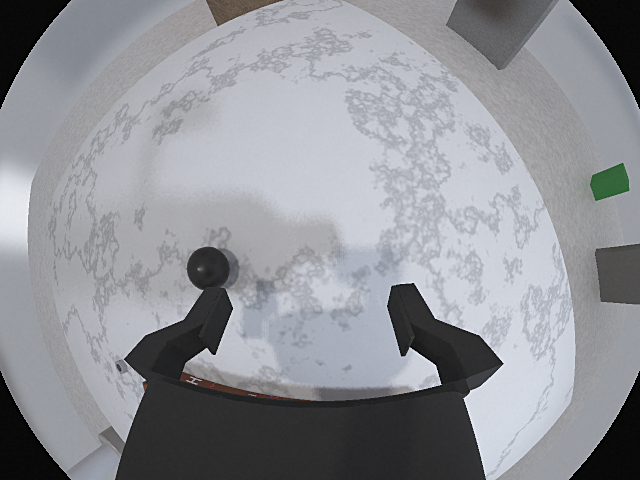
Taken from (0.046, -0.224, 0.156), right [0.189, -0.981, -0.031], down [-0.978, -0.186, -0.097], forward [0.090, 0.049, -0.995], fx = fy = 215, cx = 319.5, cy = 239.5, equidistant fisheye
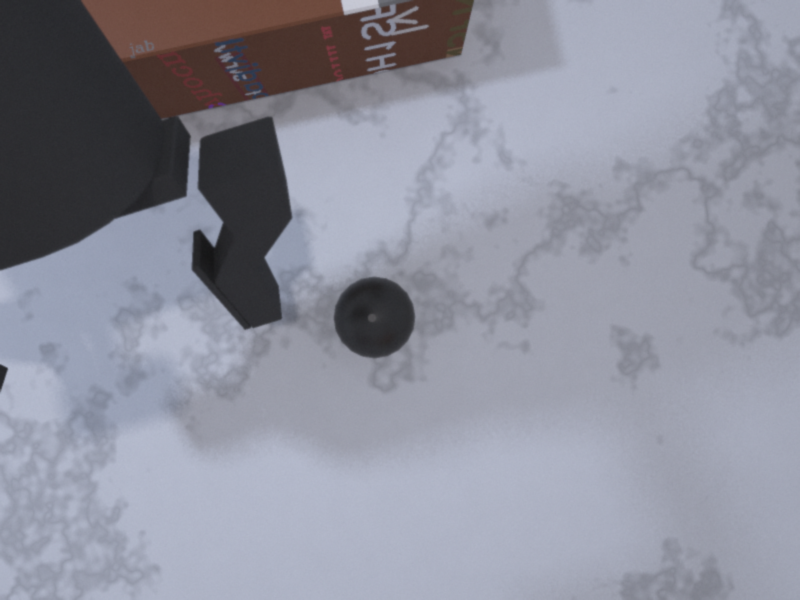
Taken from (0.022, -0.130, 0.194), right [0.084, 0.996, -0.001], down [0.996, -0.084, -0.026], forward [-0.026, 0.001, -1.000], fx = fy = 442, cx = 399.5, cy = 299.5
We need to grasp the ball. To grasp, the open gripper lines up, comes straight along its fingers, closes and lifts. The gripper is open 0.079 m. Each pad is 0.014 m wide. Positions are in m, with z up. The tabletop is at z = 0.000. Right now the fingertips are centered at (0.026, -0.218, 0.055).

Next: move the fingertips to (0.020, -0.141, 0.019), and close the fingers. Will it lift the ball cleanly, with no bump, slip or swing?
Yes
